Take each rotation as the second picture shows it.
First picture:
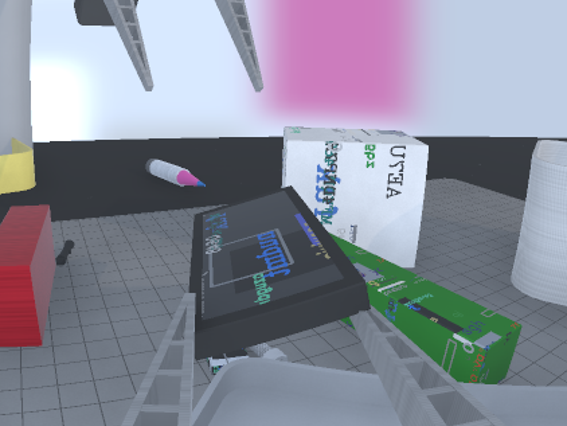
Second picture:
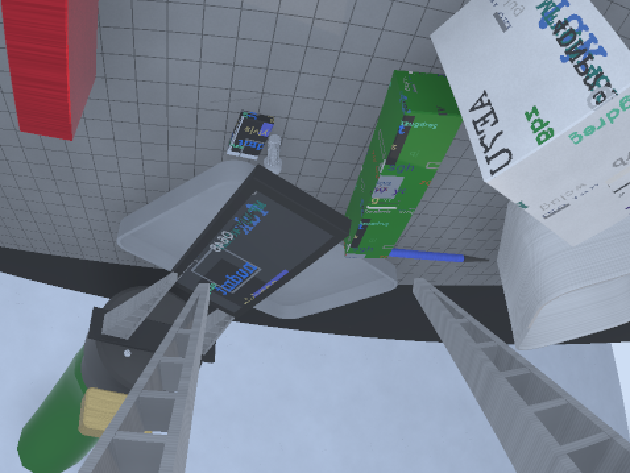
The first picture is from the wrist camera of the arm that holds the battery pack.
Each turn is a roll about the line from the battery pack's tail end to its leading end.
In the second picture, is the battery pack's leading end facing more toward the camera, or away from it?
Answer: Toward
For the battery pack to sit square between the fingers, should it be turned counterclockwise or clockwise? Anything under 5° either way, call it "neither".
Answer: Counterclockwise
